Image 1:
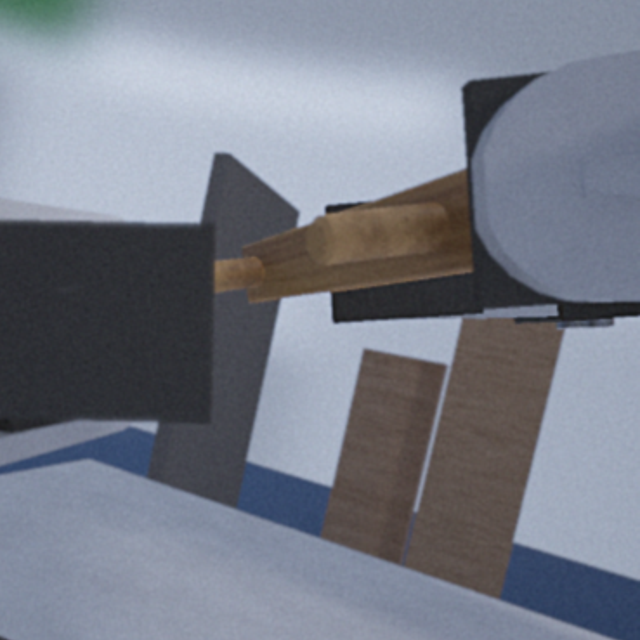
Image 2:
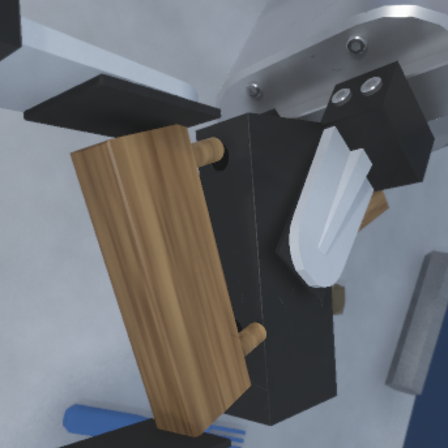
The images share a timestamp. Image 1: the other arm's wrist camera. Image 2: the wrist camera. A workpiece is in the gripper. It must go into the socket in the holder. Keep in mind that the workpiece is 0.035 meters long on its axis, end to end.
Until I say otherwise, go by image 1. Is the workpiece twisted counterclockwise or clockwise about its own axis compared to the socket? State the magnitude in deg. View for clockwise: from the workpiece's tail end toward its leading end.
0°
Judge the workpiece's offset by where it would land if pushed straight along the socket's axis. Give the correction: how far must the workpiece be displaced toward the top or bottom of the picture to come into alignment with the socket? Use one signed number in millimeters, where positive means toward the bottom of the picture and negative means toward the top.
+9.7 mm
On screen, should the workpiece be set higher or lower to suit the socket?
lower
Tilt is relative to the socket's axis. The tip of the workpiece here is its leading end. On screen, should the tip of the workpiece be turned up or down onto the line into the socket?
up
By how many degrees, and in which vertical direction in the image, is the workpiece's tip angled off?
8° down
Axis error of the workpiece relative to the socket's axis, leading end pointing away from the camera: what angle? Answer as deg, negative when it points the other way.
-15
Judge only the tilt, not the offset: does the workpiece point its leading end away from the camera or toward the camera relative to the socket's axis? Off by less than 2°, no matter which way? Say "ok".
Toward
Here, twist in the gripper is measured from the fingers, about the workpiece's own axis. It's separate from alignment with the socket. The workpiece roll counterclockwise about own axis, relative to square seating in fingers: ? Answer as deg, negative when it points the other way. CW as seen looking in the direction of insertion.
2
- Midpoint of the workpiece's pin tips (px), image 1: (231, 265)
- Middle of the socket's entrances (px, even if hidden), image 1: (184, 339)
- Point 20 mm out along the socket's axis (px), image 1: (339, 342)
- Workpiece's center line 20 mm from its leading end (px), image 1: (367, 249)
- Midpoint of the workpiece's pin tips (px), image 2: (238, 244)
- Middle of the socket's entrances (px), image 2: (225, 246)
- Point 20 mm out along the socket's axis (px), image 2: (162, 253)
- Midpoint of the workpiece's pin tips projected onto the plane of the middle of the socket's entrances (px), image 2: (255, 243)
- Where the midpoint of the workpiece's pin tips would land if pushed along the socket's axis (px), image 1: (186, 265)
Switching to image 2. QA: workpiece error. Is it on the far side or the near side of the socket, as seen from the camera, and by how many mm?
Near side, 9.7 mm
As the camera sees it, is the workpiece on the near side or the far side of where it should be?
the near side
